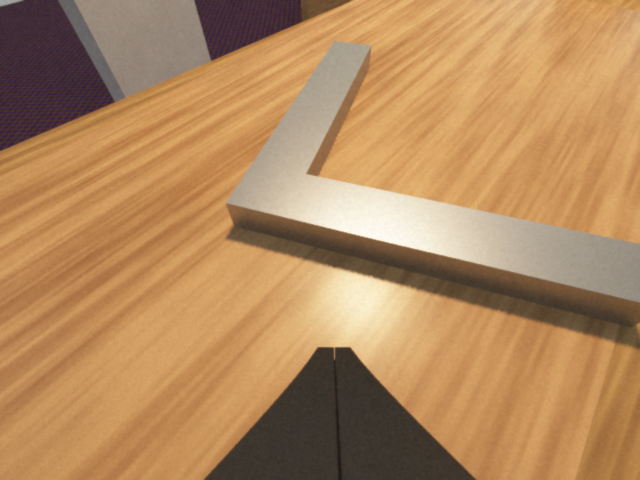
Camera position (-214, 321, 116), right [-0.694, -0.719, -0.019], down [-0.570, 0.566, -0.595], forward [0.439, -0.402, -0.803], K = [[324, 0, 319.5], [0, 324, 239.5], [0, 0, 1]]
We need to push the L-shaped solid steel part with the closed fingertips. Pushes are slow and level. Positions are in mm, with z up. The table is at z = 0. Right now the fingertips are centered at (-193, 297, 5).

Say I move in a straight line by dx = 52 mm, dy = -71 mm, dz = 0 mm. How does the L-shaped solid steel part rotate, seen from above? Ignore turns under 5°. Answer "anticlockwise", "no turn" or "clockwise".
no turn

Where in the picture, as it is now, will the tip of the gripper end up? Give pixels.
(360, 178)

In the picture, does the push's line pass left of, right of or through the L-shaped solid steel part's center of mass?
Through it
